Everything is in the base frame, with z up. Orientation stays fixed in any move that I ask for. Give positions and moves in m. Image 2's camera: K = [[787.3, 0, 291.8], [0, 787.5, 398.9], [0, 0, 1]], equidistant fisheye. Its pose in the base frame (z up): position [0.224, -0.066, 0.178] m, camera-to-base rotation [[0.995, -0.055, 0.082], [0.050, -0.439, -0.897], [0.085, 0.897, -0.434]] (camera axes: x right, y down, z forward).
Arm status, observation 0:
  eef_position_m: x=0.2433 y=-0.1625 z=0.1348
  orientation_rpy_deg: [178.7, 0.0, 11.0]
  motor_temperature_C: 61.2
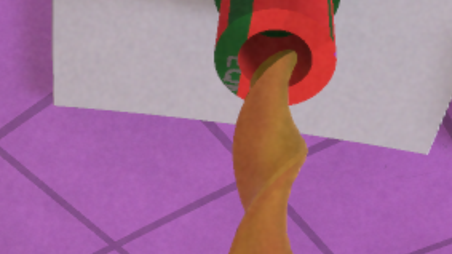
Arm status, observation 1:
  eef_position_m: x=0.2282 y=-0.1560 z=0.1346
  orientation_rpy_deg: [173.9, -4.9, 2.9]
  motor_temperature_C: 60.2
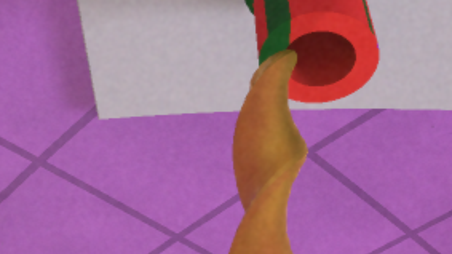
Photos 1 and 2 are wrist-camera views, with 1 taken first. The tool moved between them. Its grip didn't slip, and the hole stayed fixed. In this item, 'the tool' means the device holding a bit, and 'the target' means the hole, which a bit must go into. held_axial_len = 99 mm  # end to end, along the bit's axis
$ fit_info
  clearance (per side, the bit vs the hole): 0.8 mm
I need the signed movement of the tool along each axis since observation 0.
x=-0.0151 y=0.0065 z=-0.0002

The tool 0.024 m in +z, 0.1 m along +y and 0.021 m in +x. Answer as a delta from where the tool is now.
x=0.0210 y=0.1000 z=0.0240
